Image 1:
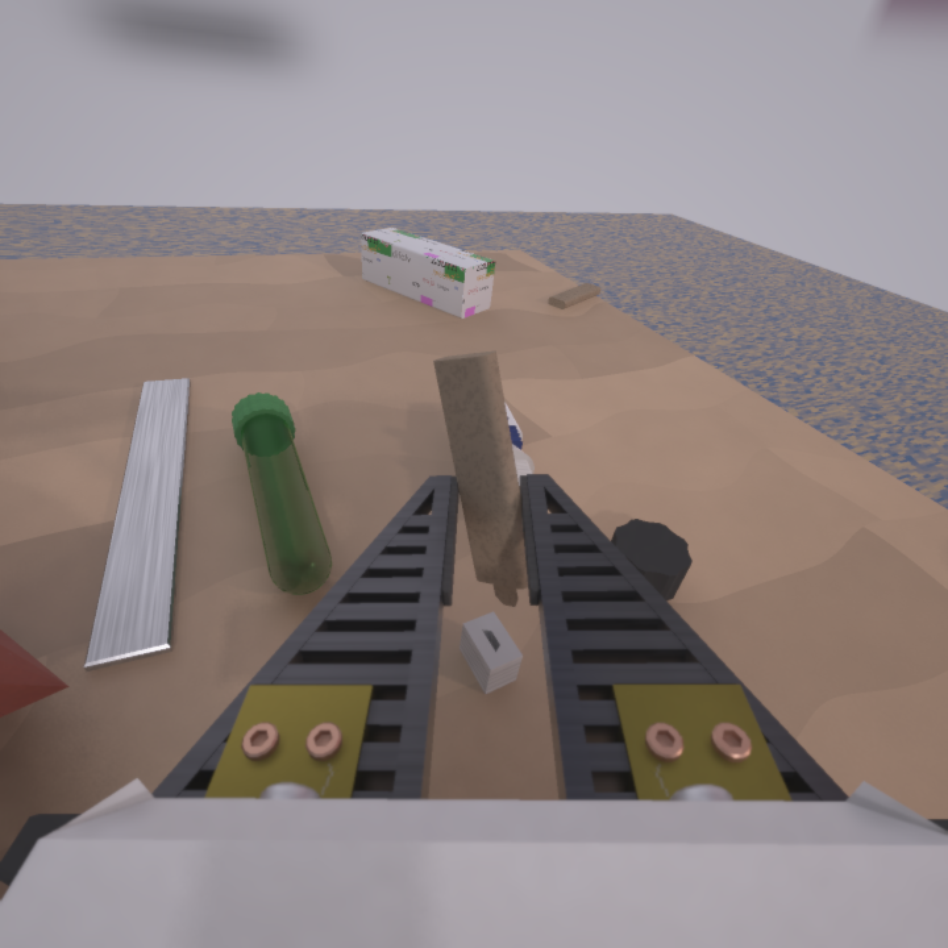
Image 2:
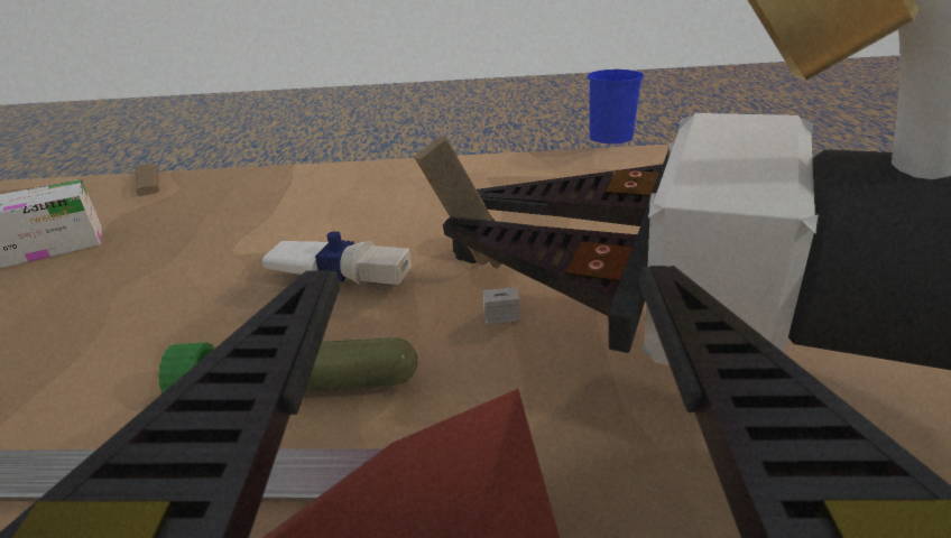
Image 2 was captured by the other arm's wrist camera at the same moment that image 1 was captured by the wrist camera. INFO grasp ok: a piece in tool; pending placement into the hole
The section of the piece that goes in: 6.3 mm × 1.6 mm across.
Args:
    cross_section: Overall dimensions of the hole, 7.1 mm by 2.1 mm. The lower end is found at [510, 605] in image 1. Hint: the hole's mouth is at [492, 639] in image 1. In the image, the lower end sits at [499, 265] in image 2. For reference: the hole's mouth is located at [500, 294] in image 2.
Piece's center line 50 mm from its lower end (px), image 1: [471, 398]
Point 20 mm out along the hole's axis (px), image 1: [503, 586]
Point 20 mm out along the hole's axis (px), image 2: [499, 252]
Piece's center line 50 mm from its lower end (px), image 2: [441, 167]
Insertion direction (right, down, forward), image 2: [0.05, 0.86, 0.50]
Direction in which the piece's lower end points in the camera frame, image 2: [0.44, 0.71, 0.55]
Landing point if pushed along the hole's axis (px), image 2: [500, 290]
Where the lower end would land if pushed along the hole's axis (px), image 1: [503, 635]
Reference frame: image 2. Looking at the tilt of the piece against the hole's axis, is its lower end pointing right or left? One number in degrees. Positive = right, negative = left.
+23
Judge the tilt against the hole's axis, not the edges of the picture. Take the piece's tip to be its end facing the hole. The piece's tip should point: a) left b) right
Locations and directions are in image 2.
a
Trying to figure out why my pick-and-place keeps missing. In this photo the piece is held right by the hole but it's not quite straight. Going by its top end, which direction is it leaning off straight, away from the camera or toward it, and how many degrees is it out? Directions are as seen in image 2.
Toward the camera, 9°
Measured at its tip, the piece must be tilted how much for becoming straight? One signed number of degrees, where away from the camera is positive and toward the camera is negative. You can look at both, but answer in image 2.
-9°
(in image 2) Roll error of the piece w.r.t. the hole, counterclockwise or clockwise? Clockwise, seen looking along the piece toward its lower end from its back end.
Counterclockwise
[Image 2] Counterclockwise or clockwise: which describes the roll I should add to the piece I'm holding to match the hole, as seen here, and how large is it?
Clockwise, 29°.
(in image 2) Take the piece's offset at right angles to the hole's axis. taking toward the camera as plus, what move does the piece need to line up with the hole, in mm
+3.1 mm
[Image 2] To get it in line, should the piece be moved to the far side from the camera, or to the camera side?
To the camera side, 3.1 mm.
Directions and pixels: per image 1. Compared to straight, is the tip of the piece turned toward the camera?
Yes
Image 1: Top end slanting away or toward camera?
away
